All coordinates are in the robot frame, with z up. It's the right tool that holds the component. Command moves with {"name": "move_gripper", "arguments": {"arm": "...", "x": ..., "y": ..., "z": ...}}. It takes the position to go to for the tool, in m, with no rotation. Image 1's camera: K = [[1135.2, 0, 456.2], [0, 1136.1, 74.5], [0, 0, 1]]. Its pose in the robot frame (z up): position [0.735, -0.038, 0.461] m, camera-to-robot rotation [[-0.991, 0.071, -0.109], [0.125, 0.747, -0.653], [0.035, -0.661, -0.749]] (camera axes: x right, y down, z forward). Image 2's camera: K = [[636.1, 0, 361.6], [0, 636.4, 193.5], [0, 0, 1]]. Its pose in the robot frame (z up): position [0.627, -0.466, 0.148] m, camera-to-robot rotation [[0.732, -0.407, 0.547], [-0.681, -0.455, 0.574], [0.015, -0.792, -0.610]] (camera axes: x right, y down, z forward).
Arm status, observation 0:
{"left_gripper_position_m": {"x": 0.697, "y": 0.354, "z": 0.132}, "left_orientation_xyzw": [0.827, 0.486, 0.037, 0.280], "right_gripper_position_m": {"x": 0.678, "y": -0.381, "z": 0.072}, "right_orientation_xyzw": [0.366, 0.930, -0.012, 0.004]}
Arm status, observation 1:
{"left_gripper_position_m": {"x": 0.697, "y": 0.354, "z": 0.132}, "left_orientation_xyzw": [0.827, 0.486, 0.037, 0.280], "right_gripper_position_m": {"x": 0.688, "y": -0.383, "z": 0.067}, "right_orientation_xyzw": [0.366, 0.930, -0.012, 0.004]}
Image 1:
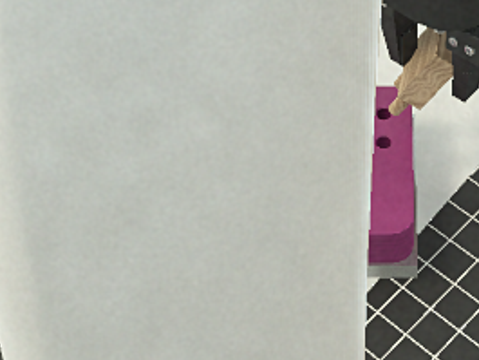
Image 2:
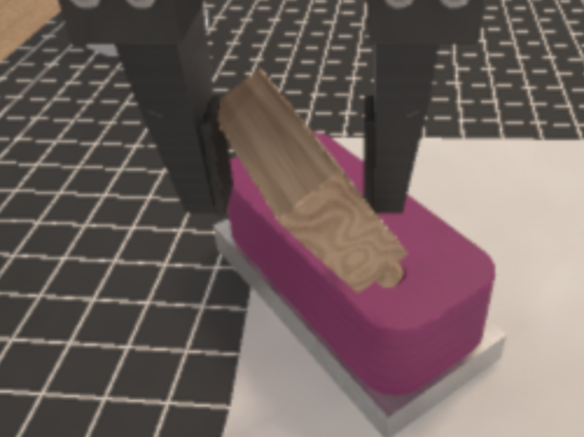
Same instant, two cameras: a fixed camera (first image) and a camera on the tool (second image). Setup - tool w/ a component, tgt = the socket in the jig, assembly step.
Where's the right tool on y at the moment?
-0.383
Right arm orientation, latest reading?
[0.366, 0.930, -0.012, 0.004]
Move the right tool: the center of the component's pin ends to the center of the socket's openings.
{"name": "move_gripper", "arguments": {"arm": "right", "x": 0.695, "y": -0.375, "z": 0.056}}
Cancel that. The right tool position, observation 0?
{"x": 0.678, "y": -0.381, "z": 0.072}
